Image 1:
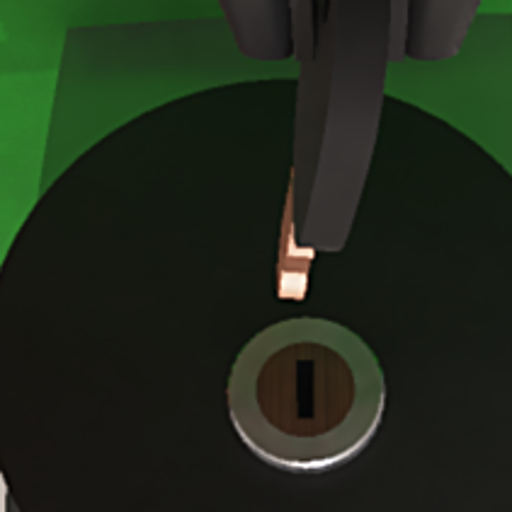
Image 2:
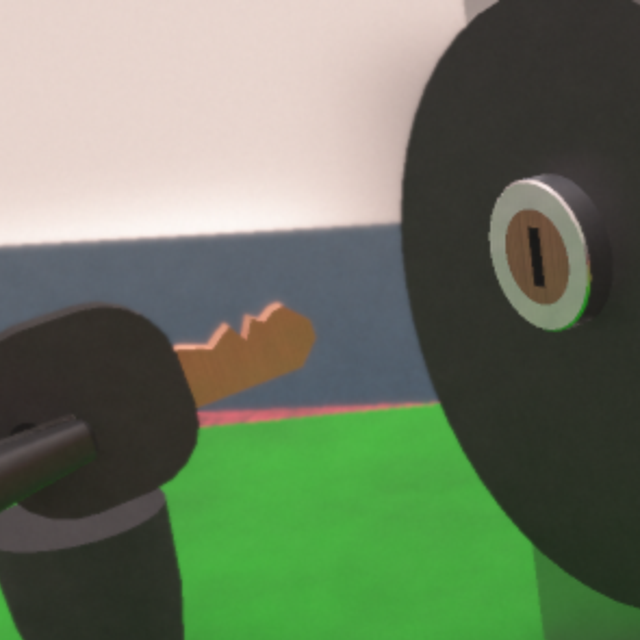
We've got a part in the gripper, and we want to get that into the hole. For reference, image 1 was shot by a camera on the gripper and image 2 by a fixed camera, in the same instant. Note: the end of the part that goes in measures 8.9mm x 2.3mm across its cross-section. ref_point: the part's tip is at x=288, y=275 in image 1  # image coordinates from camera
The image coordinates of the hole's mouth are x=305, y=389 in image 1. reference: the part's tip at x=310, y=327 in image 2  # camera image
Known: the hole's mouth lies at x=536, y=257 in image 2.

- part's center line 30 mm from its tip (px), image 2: x=90, y=409
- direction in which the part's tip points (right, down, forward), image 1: [-0.17, 0.49, 0.86]
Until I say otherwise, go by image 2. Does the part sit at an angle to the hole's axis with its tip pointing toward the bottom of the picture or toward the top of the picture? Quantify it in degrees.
up, 5°
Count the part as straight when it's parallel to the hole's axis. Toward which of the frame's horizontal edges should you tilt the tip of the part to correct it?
Toward the bottom edge
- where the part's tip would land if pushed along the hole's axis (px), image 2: x=536, y=262
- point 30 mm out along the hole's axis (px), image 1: x=293, y=317
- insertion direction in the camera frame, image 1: [0.00, 0.37, 0.93]
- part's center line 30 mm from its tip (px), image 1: x=332, y=77
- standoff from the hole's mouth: 40.6 mm
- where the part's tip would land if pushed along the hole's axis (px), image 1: x=305, y=383
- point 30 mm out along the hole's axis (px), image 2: x=374, y=302
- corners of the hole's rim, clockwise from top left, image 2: x=527, y=226, x=538, y=228, x=545, y=288, x=534, y=286
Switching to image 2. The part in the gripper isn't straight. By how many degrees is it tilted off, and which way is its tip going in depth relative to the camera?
12°, tip toward the camera
